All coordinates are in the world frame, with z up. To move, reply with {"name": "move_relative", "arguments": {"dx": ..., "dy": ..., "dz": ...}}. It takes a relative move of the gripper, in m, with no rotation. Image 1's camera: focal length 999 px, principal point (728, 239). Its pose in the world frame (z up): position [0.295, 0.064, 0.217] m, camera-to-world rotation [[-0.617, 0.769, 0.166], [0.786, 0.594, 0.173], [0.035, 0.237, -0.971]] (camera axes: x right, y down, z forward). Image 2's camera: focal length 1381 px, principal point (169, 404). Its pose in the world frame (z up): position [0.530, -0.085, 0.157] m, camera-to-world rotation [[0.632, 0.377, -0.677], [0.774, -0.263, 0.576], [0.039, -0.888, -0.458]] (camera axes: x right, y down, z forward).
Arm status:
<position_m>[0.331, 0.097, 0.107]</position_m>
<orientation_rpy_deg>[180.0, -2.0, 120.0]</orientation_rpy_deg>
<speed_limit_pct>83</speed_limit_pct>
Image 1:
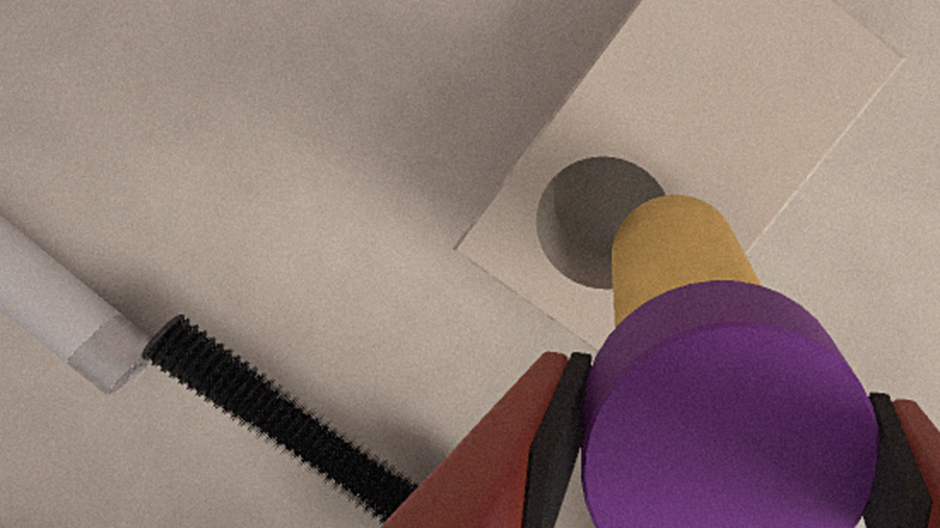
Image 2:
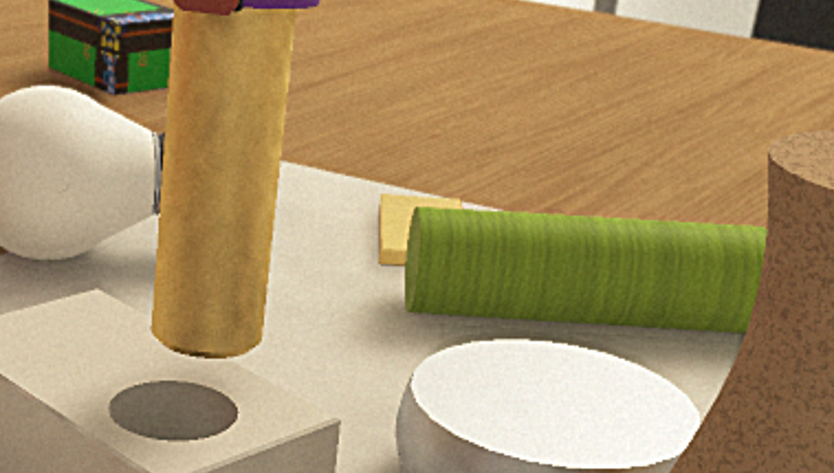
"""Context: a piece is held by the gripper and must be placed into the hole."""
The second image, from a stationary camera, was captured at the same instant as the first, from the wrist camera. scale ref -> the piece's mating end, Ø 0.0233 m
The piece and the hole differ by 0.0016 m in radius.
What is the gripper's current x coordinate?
0.331 m
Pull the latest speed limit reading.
83%
